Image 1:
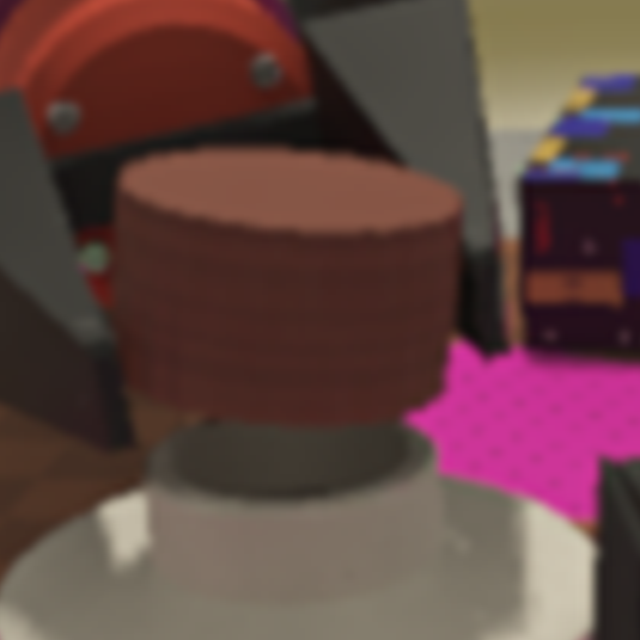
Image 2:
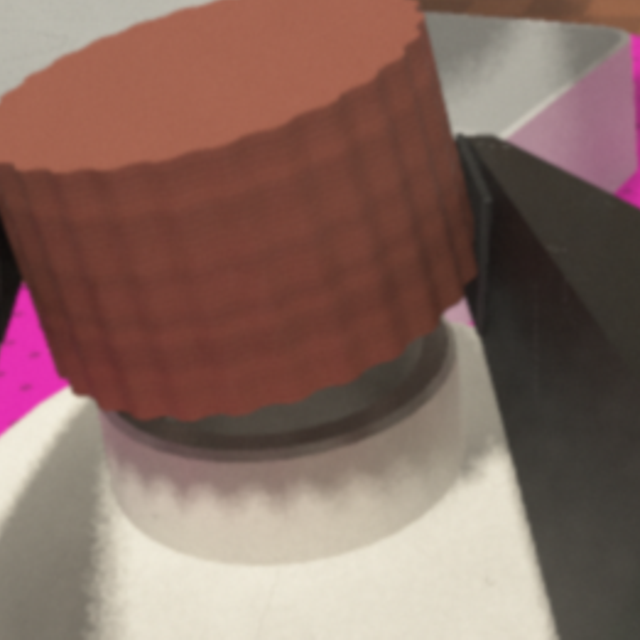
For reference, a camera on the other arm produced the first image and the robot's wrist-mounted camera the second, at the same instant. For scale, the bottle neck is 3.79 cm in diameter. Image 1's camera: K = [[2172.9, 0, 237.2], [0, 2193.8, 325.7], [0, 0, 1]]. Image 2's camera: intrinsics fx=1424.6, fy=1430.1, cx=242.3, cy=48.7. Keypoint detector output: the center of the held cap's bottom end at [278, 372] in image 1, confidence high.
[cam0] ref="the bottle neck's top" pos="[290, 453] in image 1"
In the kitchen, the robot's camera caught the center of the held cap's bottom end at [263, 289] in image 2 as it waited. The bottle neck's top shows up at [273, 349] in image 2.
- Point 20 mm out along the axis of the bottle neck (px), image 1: [280, 303]
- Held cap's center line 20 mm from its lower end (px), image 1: [289, 219]
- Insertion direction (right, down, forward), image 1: [0.07, 0.95, 0.31]
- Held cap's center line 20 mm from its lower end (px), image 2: [209, 105]
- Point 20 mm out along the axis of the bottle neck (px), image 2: [248, 172]
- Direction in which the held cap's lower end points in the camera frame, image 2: [0.26, 0.92, 0.30]
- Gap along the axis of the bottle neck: 9.4 mm
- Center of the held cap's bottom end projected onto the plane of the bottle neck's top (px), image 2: [275, 372]
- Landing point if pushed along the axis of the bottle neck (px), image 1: [282, 441]
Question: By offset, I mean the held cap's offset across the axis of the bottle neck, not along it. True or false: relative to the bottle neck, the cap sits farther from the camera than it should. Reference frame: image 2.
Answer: False
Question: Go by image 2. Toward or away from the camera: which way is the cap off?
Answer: Toward the camera
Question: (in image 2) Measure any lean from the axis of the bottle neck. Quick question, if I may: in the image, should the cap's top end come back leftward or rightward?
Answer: It should come back 8° rightward.
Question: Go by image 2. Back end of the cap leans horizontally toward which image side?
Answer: Left
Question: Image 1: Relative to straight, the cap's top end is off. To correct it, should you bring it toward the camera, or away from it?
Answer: toward
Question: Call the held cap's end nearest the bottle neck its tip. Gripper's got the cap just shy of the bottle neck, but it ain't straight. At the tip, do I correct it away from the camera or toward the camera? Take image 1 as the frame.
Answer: Away
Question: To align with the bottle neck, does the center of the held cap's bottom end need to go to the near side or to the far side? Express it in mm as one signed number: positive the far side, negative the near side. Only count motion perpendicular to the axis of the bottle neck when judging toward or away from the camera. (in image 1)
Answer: -4.6
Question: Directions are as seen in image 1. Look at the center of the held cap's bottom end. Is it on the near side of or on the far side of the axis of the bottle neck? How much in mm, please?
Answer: Far side, 4.6 mm
